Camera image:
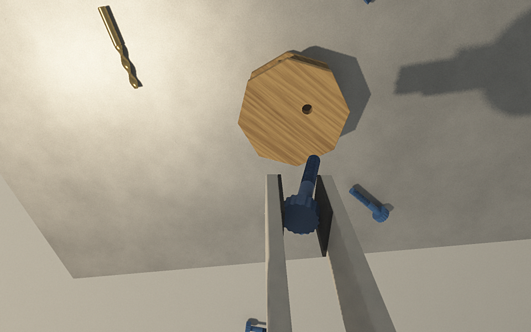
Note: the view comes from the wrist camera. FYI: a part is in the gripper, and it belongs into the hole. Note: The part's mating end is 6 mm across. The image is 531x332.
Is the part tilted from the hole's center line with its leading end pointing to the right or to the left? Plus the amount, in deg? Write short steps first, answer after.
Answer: Leading end at (313,159)
30 mm back along its center line: (303,199)
If it were straight, that would be at (320,197)
The difference has a component of 16.9 px to the left
At about 2.66 px/mm, that's 16.9 / 2.66 = 6.4 mm
Its tail end leans asin(6.4 / 30) = 12° that way, so its leading end points to the right
So: 12° right
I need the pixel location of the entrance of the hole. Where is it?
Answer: (307,109)
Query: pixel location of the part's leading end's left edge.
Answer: (307,160)
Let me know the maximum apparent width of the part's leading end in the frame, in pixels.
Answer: 13
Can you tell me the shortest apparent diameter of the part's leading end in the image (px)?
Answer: 11
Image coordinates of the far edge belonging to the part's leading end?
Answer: (315,165)
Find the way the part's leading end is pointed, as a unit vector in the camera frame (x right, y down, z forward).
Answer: [0.26, -0.53, 0.81]
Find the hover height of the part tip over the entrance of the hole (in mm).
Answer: 72.4
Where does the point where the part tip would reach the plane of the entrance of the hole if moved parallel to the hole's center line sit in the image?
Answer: (305,109)
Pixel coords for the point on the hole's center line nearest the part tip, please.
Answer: (317,159)
